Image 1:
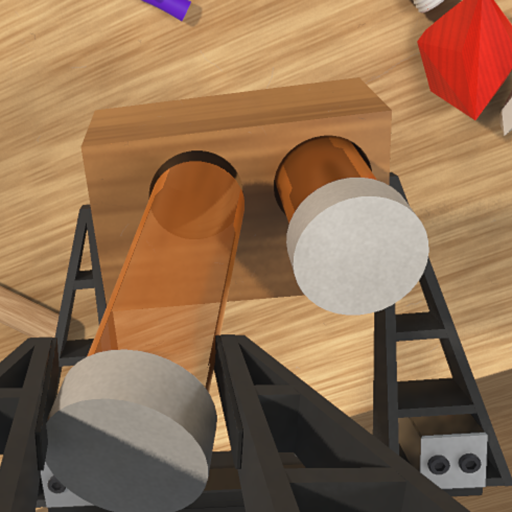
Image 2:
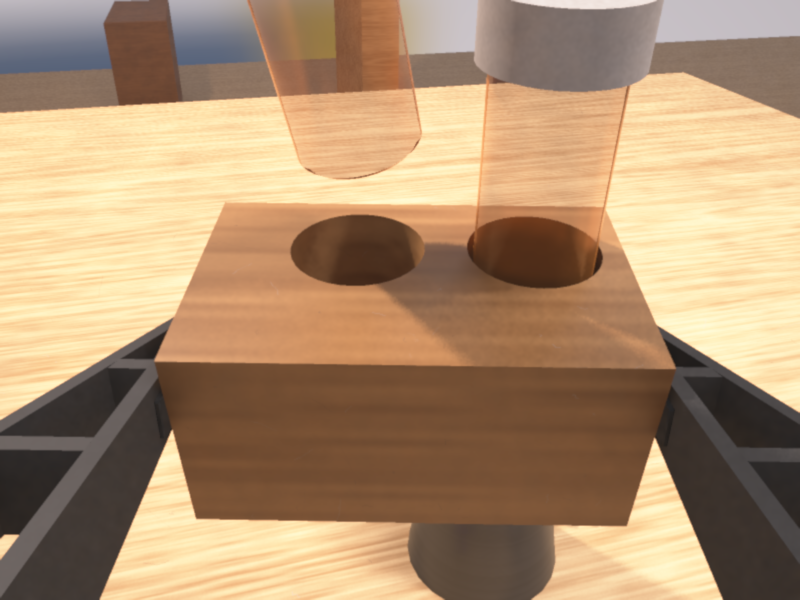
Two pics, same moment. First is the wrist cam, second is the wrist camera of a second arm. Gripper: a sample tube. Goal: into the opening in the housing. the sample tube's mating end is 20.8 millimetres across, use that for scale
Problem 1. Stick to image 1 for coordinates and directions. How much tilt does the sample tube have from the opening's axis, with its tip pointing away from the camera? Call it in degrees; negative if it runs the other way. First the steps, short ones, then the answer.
If it were straight, the sample tube would be seen about 21° from end-on
It's seen about 30° from end-on
Its tail end leans 30 - 21 = 9° away from the camera, so its tip points toward the camera
=> -9
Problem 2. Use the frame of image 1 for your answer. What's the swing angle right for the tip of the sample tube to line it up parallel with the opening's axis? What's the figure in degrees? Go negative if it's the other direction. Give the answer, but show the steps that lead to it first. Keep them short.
Tip at (198, 201)
50 mm back along its center line: (156, 344)
If it were straight, that would be at (205, 310)
The difference has a component of 51.3 px left
At about 5.93 px/mm, that's 51.3 / 5.93 = 8.7 mm
Its tail end leans asin(8.7 / 50) = 10° that way, so its tip points right
=> -10
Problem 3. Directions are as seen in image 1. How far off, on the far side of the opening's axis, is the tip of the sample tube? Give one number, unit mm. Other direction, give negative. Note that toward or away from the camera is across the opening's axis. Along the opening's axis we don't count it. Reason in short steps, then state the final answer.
Image 1: tip at (198, 201), opening at (195, 196)
Image 2: tip at (360, 146), opening at (357, 247)
Let g be the gap along the axis, d the offset away from image 1's camera, and s the offset to the right in image 1
s ≈ 0.5 mm
In image 1 it looks 1.3 mm out along the axis: 0.35 g + 0.94 d = 1.3
In image 2 it looks 16.6 mm out along the axis: 0.85 g - 0.53 d - 0.06 s = 16.6
Solving: g = 16.6 mm, d = -4.8 mm
=> -4.8
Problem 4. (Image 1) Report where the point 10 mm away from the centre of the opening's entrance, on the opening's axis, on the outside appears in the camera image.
(196, 211)
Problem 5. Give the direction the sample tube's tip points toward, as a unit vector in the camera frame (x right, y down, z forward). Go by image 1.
[0.24, -0.61, 0.76]
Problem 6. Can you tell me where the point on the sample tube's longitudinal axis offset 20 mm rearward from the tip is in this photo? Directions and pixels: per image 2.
(331, 27)
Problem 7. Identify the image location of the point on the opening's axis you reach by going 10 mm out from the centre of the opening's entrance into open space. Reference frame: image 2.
(355, 195)
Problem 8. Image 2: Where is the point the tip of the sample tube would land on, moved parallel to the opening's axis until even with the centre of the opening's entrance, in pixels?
(363, 233)
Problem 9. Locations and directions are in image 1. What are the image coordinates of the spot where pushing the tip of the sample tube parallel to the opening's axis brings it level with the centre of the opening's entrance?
(196, 177)
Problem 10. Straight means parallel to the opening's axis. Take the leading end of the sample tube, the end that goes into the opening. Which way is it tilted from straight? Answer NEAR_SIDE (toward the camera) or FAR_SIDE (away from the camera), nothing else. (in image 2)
FAR_SIDE
